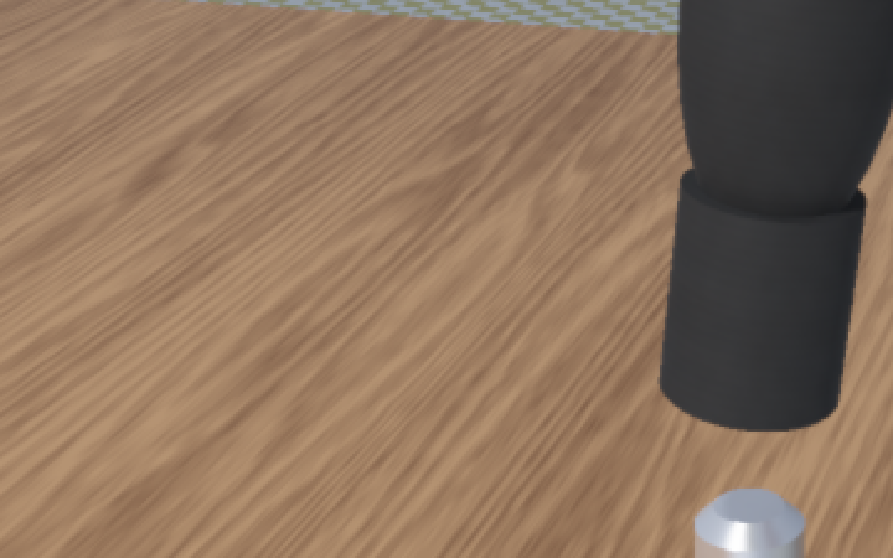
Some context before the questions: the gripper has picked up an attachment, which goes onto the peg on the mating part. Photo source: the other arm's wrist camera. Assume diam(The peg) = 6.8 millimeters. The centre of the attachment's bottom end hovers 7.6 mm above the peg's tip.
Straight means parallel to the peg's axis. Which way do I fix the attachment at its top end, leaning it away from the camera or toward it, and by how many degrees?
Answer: Toward the camera, 2°

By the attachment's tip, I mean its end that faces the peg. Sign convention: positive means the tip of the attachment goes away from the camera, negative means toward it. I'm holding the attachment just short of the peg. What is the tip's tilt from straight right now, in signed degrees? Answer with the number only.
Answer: -2

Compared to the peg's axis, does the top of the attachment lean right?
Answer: Yes

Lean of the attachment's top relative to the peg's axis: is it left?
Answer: No

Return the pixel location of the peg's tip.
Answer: (749, 505)

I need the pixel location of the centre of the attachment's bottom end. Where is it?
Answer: (748, 393)

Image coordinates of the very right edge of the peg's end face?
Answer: (785, 504)

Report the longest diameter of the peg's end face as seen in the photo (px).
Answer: 71 px

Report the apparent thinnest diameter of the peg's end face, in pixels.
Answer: 35 px

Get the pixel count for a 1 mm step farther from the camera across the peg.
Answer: 8.1

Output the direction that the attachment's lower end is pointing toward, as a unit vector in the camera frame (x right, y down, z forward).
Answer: [-0.13, 0.92, 0.36]

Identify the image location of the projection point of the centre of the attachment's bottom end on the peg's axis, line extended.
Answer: (748, 393)

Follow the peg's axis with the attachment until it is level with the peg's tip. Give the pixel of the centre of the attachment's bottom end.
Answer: (750, 505)
